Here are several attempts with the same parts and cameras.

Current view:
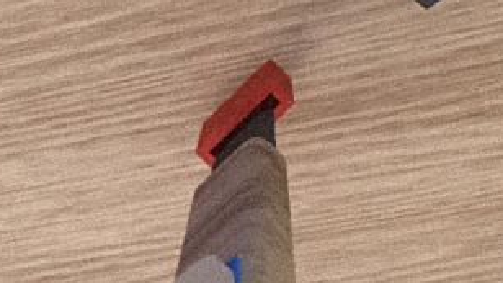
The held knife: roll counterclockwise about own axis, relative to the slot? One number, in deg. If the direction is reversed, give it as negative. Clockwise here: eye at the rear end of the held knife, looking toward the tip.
0
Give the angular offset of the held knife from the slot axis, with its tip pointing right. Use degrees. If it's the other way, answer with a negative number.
0
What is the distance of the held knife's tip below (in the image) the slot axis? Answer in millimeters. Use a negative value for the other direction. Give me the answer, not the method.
0.0

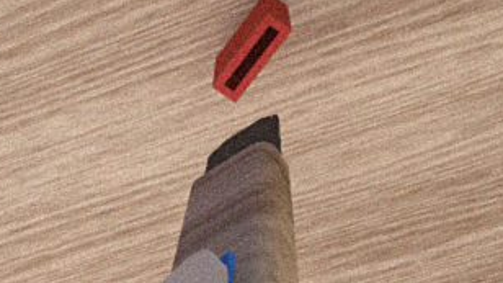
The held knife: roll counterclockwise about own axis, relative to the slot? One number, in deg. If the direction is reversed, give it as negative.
-20
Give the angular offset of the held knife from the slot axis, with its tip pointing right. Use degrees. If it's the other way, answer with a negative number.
1
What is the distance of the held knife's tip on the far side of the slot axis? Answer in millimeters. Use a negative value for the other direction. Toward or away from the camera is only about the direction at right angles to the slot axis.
7.0

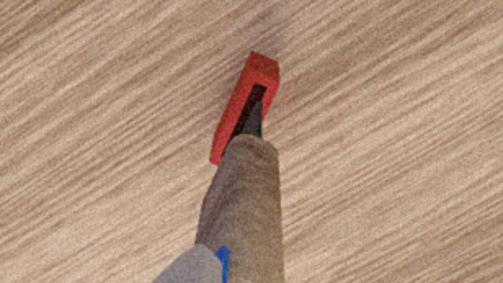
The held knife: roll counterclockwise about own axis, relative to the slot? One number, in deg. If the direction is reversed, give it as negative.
0
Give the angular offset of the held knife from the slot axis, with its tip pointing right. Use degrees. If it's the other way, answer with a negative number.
0
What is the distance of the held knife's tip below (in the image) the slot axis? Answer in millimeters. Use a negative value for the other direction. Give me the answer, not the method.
-0.9

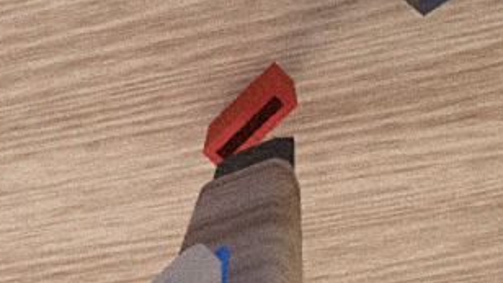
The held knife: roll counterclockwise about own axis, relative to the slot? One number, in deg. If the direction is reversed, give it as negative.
-23
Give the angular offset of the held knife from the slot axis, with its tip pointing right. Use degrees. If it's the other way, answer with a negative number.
2
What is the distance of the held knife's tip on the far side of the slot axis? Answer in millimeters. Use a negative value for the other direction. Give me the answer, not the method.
1.2

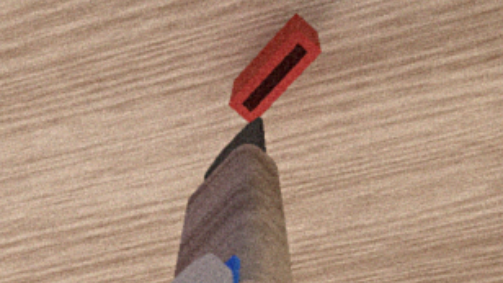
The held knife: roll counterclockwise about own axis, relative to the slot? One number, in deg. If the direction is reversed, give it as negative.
-1
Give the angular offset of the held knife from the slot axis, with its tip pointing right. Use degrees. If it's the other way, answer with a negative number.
-2
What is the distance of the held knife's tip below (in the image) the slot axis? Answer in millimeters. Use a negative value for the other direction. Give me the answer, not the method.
13.6

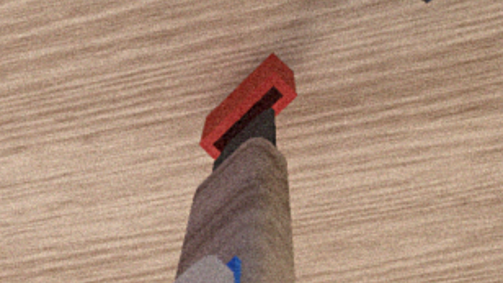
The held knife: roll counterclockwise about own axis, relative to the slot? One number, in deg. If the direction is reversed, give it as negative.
0
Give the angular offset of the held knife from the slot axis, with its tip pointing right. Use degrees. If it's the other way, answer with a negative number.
0
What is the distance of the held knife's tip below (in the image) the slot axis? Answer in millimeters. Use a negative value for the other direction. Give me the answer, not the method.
0.7

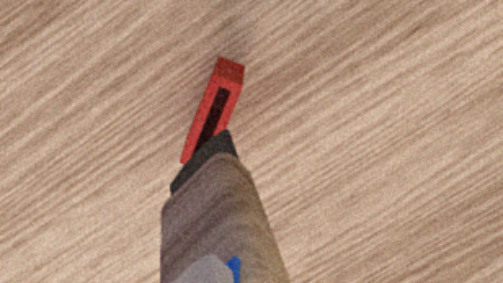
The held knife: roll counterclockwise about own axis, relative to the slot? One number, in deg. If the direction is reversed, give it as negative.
-23
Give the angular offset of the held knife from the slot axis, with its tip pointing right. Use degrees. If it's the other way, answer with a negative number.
-5
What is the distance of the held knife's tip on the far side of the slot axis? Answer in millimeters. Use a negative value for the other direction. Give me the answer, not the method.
0.9
